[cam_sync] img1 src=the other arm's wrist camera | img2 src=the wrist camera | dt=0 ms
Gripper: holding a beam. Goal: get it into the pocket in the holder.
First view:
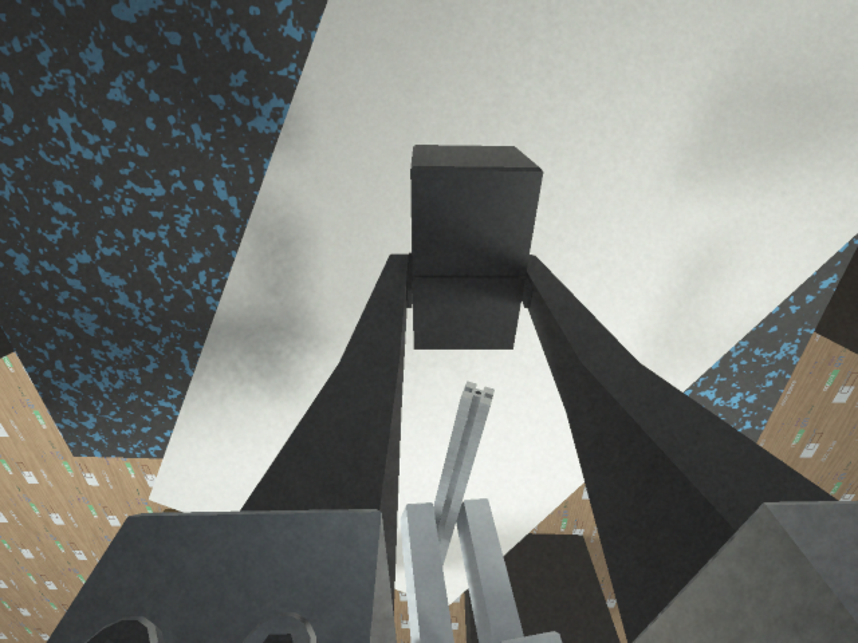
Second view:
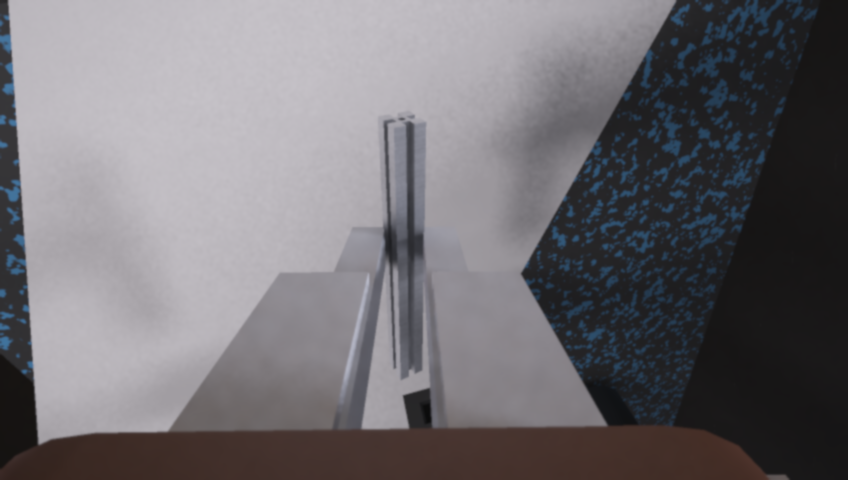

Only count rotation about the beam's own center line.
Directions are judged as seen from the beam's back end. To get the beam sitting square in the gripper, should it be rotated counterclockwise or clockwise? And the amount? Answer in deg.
29° clockwise
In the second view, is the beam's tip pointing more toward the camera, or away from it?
away
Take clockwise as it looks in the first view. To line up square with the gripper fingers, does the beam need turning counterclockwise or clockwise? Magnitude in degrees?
29° counterclockwise
